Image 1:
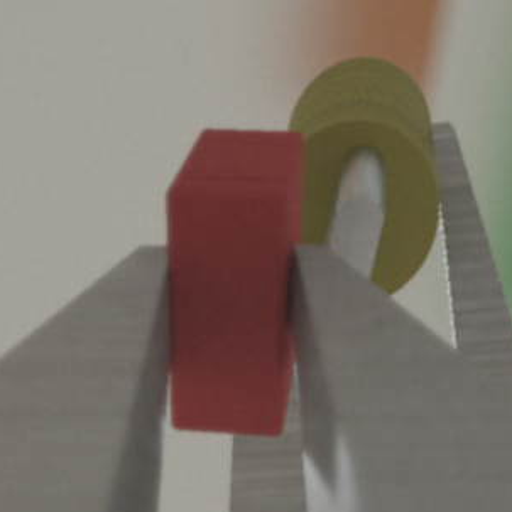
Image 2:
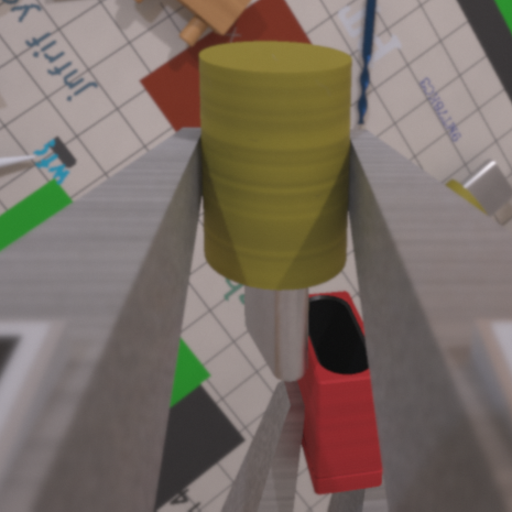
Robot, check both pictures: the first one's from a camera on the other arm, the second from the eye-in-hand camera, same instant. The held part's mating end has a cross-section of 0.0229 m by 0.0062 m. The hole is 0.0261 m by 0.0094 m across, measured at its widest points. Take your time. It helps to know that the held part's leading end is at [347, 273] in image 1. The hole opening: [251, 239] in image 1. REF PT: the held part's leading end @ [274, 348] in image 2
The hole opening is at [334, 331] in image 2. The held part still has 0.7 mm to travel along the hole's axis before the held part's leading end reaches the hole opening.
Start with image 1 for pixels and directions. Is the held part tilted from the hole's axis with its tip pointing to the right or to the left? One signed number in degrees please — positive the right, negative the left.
+0.7
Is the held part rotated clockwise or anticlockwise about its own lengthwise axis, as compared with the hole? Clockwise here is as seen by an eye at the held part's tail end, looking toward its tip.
Anticlockwise
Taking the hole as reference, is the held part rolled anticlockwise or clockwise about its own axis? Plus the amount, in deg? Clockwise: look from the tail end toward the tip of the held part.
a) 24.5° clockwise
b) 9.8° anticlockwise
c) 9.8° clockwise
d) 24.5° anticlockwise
b
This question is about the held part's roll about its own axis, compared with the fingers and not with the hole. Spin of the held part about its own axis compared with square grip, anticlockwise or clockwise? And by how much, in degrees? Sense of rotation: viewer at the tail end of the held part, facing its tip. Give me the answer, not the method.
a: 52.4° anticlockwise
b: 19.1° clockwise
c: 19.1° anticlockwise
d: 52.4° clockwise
c
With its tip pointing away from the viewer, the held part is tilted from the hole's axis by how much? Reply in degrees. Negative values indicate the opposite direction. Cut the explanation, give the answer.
+2.7
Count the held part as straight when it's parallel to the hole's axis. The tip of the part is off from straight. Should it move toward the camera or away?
toward
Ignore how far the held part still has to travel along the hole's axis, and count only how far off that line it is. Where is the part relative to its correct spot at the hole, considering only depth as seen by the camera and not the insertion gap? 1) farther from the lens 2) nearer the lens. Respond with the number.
1
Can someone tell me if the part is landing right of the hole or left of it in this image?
It's landing right of it.
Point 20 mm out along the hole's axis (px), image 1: [266, 191]
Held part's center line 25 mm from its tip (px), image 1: [353, 203]
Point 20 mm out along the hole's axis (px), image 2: [337, 238]
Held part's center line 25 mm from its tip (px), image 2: [274, 222]
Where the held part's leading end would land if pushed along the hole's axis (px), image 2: [274, 351]
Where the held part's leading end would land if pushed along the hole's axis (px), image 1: [346, 275]
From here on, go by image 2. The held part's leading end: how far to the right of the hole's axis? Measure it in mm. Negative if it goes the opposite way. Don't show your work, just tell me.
-11
